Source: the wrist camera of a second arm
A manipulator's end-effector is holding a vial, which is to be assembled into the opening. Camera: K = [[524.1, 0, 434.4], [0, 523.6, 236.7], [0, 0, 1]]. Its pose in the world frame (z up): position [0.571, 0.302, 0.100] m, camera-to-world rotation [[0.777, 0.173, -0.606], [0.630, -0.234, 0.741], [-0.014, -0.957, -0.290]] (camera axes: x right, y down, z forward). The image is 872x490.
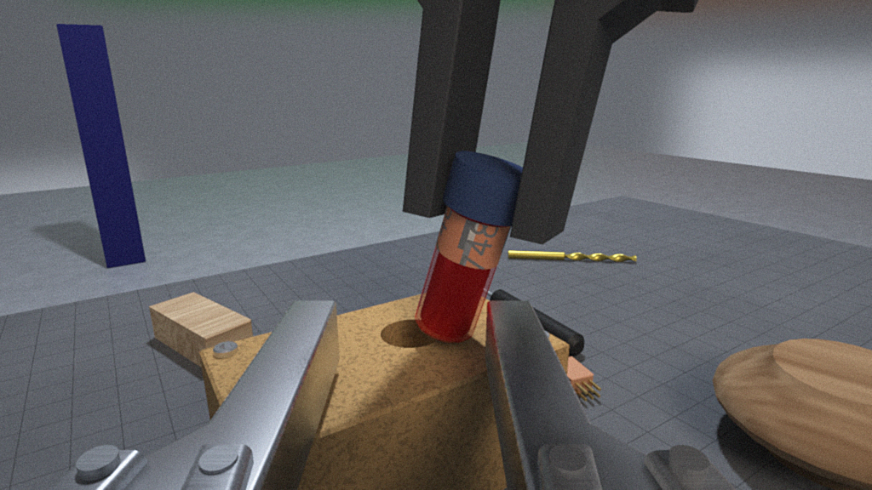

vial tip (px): (443, 326)
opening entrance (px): (411, 332)
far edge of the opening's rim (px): (411, 319)
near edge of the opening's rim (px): (410, 347)
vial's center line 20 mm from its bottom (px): (465, 257)
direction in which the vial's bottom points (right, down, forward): [-0.26, 0.89, 0.37]
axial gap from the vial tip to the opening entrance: 3.8 mm
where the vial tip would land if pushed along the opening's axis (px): (443, 339)
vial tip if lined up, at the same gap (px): (410, 319)
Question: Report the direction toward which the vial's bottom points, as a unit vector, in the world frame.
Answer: [-0.27, -0.10, -0.96]
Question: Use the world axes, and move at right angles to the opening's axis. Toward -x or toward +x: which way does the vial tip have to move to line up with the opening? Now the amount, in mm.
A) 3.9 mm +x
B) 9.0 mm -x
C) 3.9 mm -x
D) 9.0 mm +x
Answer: B
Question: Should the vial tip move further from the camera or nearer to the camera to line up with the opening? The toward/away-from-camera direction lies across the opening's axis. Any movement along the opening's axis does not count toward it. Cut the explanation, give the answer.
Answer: further
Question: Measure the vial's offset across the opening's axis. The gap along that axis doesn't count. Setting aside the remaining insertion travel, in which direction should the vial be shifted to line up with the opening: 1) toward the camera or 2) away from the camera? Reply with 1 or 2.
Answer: 2
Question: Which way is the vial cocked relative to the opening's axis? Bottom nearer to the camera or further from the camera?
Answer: further
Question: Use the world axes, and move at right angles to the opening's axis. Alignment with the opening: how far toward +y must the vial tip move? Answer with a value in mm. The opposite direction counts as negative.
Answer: -2.3
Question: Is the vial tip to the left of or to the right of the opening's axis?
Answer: right
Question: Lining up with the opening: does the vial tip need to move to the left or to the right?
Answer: left
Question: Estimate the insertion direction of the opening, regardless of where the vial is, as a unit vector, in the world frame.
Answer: [0.00, 0.00, -1.00]
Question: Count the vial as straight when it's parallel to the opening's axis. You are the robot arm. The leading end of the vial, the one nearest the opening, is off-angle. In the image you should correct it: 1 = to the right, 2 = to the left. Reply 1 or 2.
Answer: 1
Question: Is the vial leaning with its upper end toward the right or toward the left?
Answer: Its upper end is leaning toward the right.
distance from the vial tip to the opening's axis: 9.3 mm
